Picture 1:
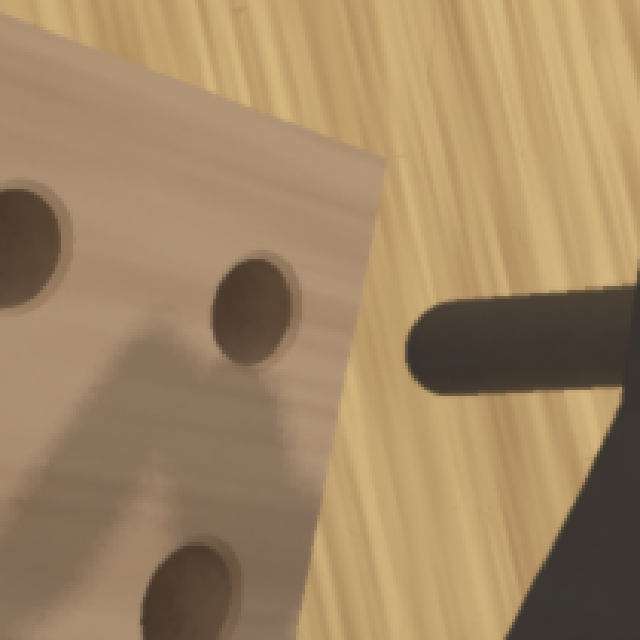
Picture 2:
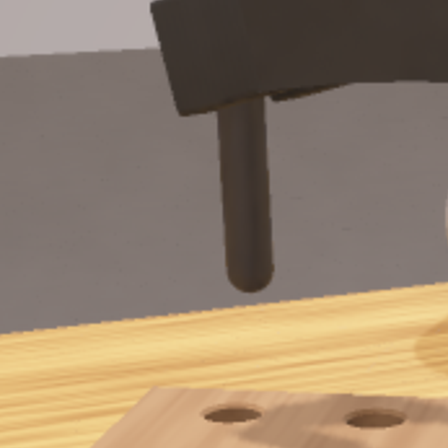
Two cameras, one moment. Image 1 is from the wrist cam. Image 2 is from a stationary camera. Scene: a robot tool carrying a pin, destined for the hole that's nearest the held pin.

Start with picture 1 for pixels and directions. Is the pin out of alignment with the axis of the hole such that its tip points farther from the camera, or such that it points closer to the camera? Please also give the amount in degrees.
3 degrees closer
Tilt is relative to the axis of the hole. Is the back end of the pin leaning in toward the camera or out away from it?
away
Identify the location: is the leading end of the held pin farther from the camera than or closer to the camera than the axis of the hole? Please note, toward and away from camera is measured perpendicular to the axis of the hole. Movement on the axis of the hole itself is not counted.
Closer
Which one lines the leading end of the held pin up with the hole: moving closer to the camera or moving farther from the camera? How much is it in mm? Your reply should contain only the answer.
1.7 mm farther
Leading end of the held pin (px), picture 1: [416, 350]
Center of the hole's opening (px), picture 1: [257, 310]
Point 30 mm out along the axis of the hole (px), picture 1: [489, 295]
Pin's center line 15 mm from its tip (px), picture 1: [550, 341]
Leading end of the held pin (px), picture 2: [251, 292]
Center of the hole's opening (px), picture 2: [232, 412]
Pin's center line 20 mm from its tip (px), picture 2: [245, 180]
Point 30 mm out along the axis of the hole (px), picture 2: [224, 251]
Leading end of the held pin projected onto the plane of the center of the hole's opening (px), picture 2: [257, 414]
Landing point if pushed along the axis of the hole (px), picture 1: [241, 358]
